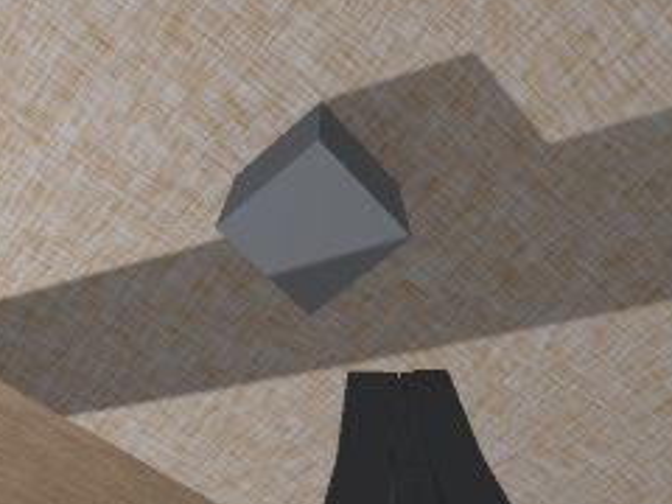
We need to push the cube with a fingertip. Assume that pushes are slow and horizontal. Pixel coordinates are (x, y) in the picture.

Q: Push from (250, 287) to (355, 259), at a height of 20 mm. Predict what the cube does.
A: It slides, and turns counterclockwise by about 45° (seen from above).
